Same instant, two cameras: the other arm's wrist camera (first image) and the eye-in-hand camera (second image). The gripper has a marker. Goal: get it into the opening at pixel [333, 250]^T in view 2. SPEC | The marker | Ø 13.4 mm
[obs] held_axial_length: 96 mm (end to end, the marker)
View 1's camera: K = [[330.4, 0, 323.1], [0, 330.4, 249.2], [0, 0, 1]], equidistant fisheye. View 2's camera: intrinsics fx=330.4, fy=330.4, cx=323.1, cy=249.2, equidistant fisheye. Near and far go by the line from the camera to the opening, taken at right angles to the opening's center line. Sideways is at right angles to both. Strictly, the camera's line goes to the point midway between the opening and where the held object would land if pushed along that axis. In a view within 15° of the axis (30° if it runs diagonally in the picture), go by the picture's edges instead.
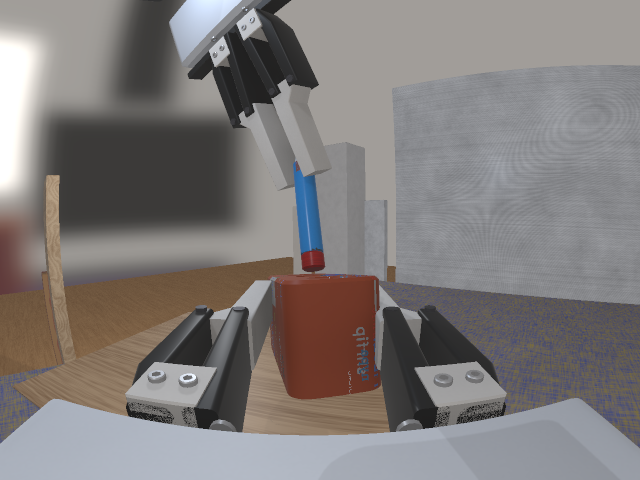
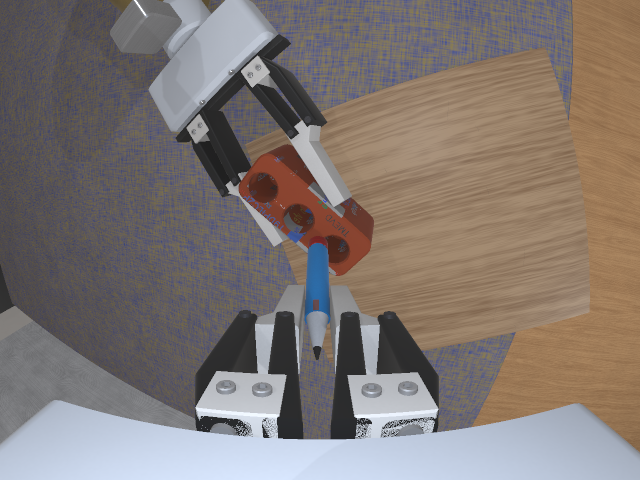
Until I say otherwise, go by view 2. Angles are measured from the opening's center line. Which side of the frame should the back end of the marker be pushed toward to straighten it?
Left
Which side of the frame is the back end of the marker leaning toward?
Right
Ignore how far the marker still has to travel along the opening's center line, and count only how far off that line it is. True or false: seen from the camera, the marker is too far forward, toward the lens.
True
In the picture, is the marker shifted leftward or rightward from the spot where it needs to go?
It's shifted leftward.
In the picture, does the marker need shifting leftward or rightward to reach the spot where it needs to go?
It needs shifting rightward.
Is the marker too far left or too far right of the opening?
left
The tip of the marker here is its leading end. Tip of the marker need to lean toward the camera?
No
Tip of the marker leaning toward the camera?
Yes
